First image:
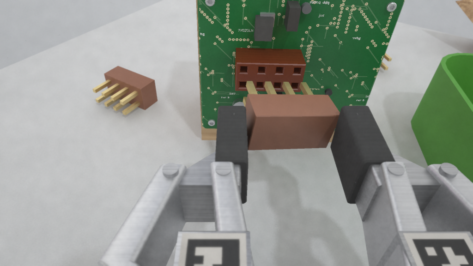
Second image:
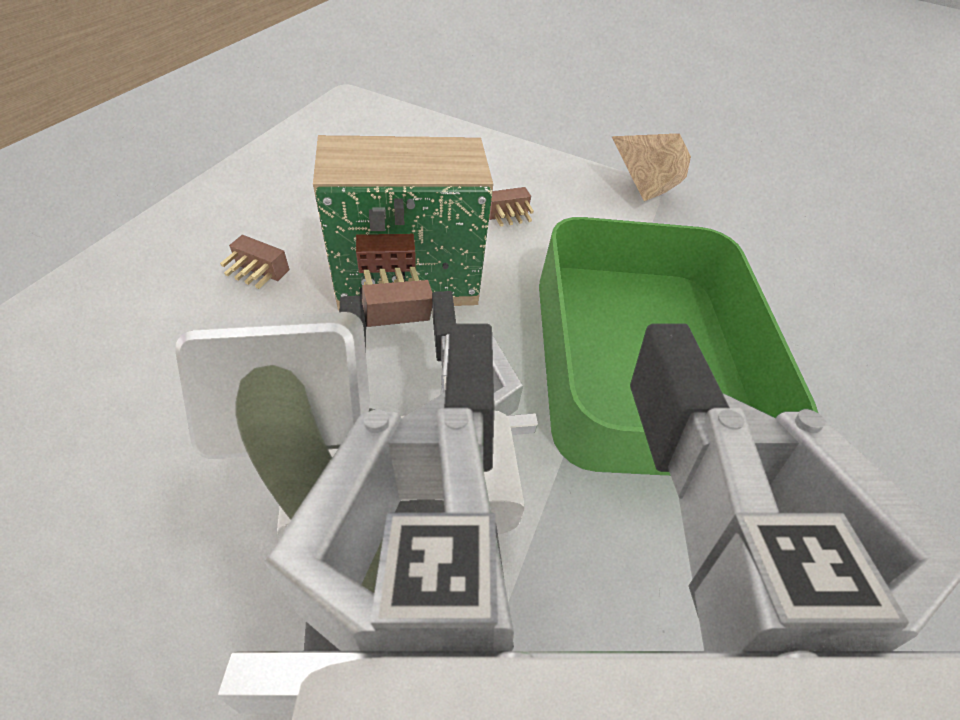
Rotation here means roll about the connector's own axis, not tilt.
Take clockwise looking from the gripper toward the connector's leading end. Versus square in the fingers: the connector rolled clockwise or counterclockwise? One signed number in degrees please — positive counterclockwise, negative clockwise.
-8
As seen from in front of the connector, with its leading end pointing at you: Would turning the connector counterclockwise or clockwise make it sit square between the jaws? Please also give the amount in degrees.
Clockwise, 8 degrees
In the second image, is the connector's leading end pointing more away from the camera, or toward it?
Away
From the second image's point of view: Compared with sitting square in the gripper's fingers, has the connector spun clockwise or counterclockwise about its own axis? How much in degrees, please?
Clockwise, 8 degrees
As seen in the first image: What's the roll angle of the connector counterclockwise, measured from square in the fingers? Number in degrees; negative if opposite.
-8
